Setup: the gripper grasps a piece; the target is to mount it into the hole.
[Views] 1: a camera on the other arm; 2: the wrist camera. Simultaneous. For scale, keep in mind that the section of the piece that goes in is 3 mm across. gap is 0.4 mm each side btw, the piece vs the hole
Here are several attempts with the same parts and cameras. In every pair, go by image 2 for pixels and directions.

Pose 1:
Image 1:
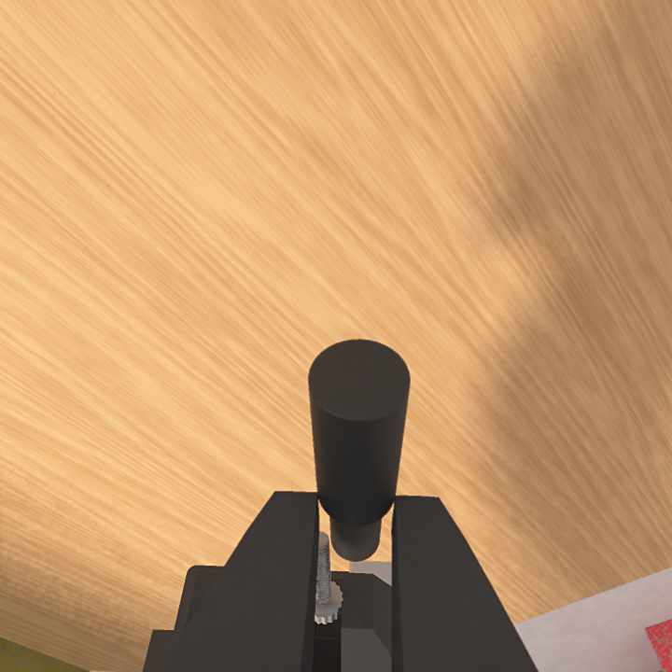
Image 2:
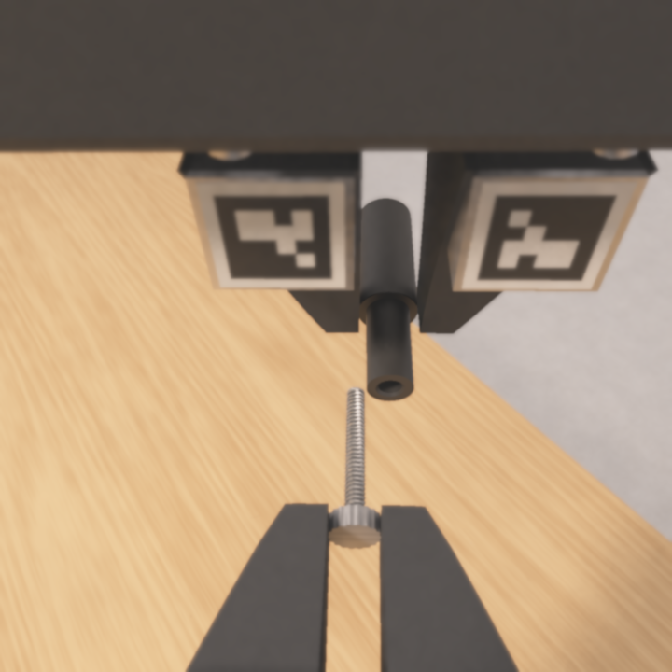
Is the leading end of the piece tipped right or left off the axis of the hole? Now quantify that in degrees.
0 degrees
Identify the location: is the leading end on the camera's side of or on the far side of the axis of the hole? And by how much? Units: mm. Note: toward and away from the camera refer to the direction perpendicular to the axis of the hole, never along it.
Camera's side, 0.4 mm
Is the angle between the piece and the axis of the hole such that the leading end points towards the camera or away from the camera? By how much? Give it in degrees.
Away, 6 degrees
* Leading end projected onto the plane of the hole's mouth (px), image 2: (355, 387)

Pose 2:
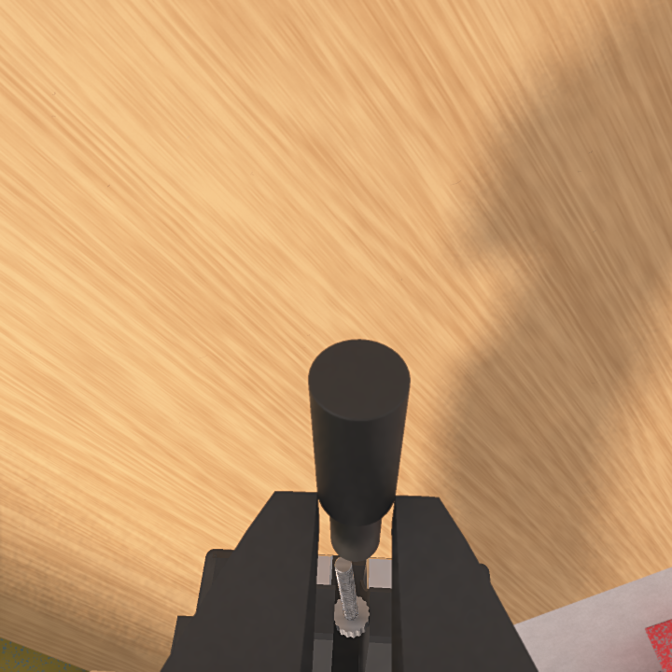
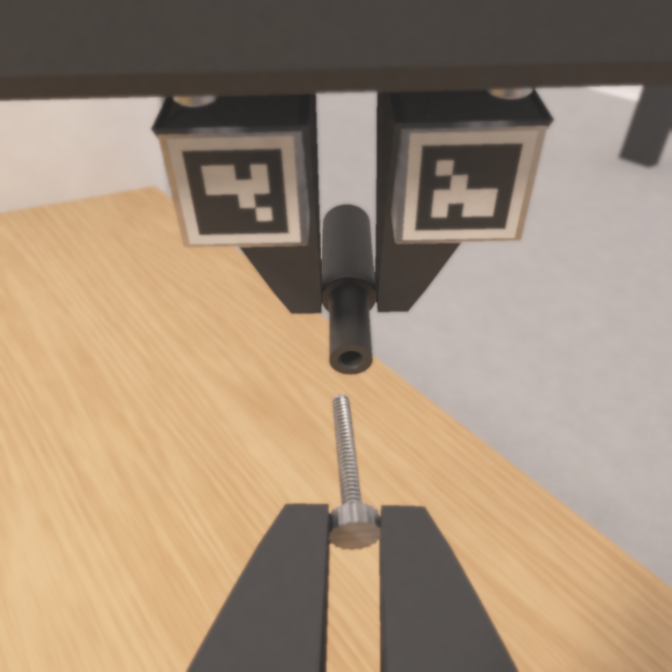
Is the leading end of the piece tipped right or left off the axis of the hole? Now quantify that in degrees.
Left, 4 degrees
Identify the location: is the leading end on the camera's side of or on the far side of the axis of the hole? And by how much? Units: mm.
Camera's side, 0.8 mm
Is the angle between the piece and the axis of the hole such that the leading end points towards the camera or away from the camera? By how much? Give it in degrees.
Away, 4 degrees
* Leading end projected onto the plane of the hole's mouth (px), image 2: (340, 357)
